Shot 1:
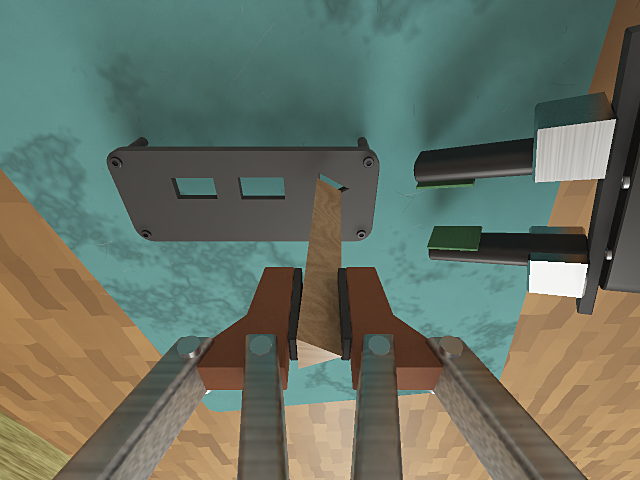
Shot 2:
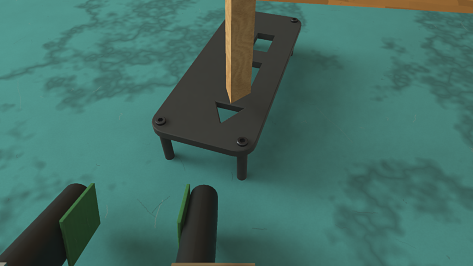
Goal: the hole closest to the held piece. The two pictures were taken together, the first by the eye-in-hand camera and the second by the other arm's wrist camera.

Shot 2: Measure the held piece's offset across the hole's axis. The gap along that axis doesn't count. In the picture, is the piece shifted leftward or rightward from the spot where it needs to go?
It's shifted rightward.
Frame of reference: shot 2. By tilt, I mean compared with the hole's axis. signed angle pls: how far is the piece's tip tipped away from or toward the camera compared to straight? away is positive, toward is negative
-3°
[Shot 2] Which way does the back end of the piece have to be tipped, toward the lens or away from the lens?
Toward the lens
